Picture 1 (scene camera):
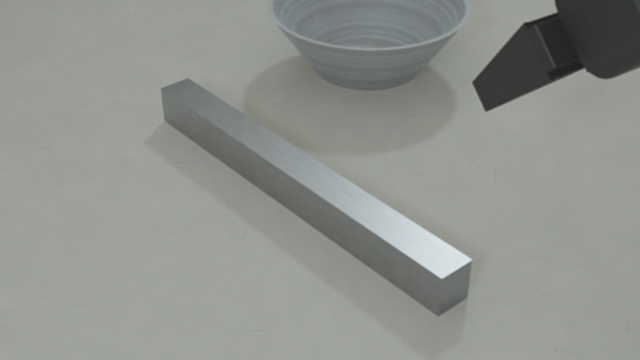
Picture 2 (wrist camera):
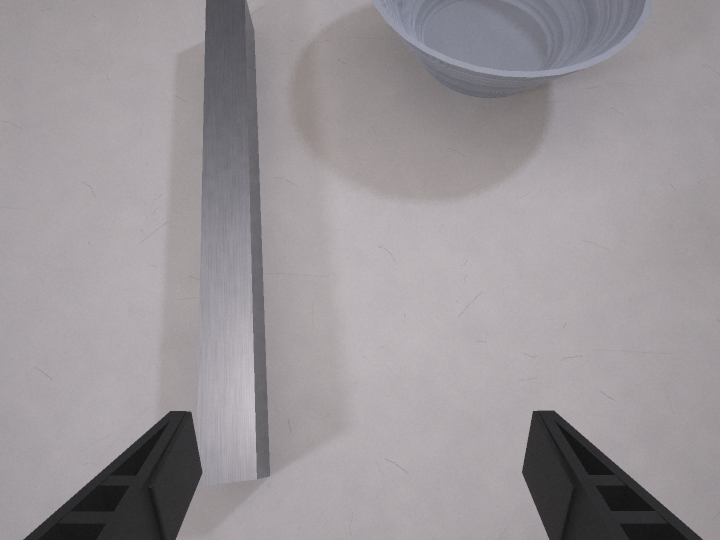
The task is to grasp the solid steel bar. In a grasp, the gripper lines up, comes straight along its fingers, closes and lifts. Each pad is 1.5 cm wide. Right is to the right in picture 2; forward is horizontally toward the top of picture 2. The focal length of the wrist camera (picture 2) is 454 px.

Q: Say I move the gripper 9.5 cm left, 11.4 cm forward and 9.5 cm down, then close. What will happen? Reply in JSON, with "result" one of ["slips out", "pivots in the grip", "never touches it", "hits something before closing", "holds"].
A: {"result": "hits something before closing"}

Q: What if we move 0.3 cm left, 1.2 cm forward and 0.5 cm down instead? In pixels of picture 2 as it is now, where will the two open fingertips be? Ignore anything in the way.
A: (199, 384) and (497, 383)

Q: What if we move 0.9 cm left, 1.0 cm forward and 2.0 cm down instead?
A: (195, 400) and (457, 399)

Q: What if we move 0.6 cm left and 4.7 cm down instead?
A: (229, 446) and (449, 446)

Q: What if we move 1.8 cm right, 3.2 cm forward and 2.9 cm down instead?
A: (312, 321) and (539, 321)

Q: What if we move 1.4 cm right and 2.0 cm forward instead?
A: (277, 339) and (580, 338)

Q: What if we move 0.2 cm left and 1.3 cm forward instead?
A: (197, 373) and (509, 373)
